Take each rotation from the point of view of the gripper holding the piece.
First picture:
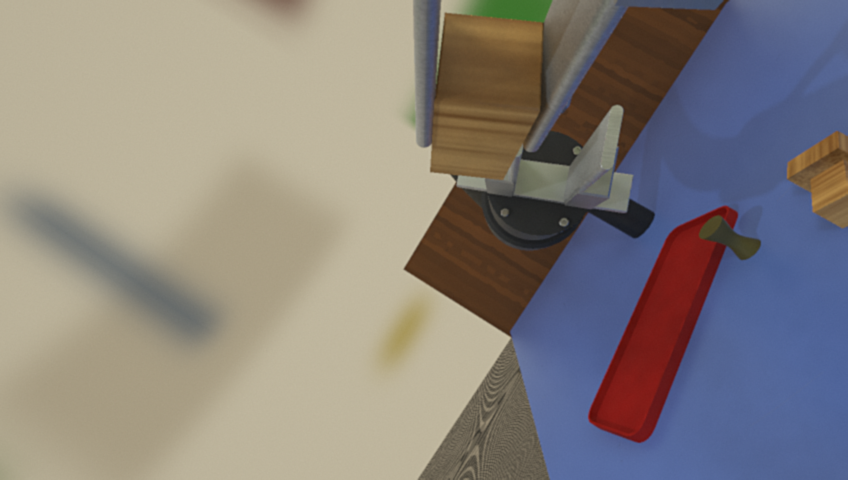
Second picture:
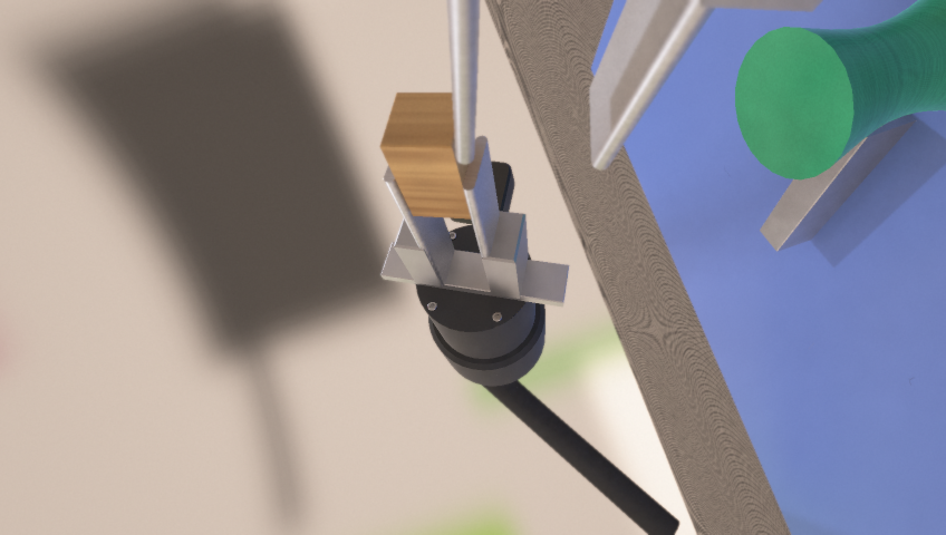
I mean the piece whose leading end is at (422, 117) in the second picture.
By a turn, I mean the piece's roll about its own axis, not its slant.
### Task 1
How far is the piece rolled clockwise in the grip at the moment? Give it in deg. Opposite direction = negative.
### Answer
+4
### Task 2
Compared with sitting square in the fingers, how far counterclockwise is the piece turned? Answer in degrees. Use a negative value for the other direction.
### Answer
-4
